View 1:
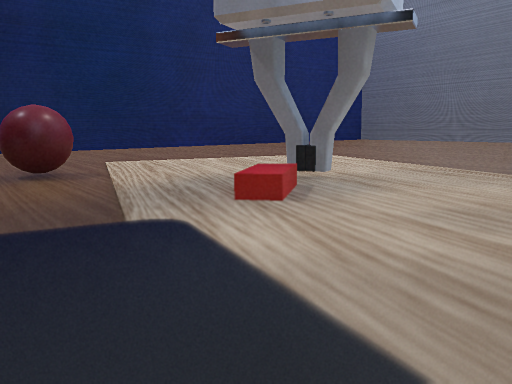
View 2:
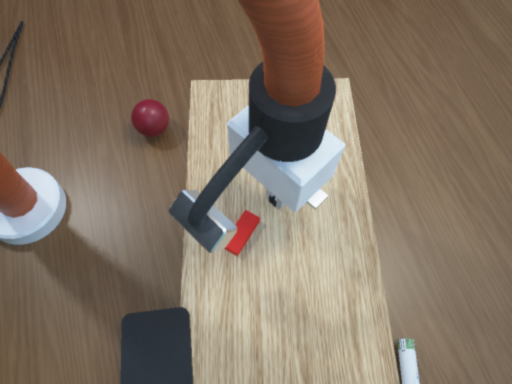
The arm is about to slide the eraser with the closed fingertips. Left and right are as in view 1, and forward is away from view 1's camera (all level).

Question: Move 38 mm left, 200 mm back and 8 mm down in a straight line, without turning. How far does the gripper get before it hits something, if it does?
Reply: About 25 mm
